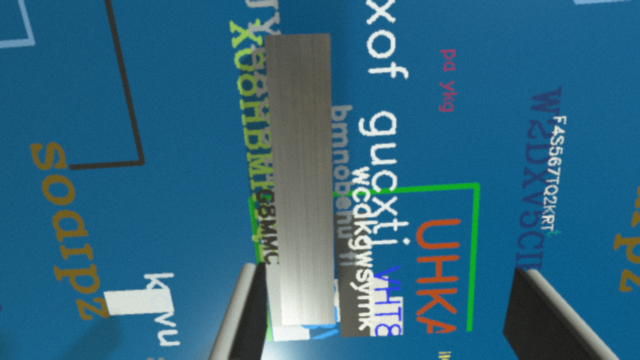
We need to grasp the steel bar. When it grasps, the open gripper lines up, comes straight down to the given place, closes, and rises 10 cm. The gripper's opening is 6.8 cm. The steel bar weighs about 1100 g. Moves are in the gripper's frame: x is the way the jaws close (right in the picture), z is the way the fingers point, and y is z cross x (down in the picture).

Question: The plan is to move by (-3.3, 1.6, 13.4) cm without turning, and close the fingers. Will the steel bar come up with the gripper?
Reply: Yes.
